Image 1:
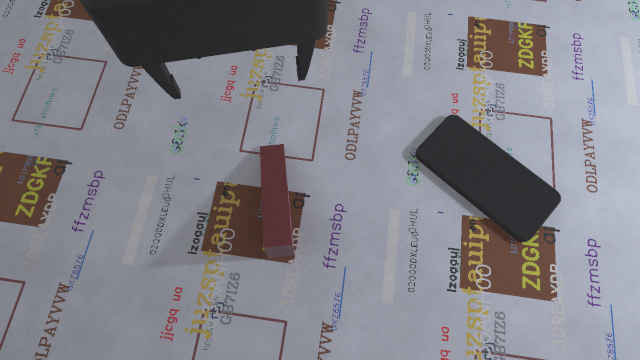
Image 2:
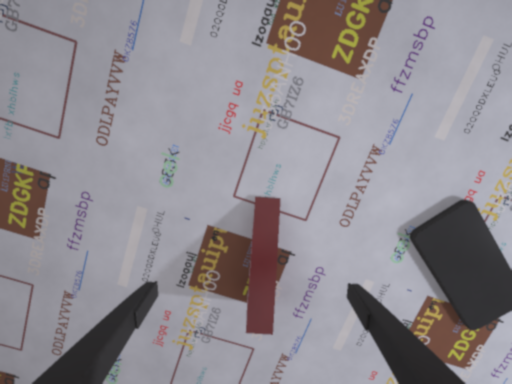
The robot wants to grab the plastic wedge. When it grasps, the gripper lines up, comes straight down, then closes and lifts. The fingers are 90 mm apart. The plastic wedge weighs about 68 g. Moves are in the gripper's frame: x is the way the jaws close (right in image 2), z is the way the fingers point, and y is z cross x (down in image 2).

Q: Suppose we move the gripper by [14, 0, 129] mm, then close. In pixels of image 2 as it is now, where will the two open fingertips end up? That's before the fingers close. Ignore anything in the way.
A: [221, 211] and [314, 212]

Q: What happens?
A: The fingers miss it, and close on air.

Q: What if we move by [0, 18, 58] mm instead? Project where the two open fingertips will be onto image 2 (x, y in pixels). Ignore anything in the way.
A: [190, 263] and [315, 264]

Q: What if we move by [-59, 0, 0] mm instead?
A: [33, 287] and [223, 288]

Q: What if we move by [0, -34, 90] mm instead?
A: [197, 183] and [310, 184]

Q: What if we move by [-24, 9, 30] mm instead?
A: [137, 272] and [287, 273]

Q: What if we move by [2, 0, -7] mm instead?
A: [157, 296] and [356, 298]

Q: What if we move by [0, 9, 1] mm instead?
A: [160, 303] and [344, 305]
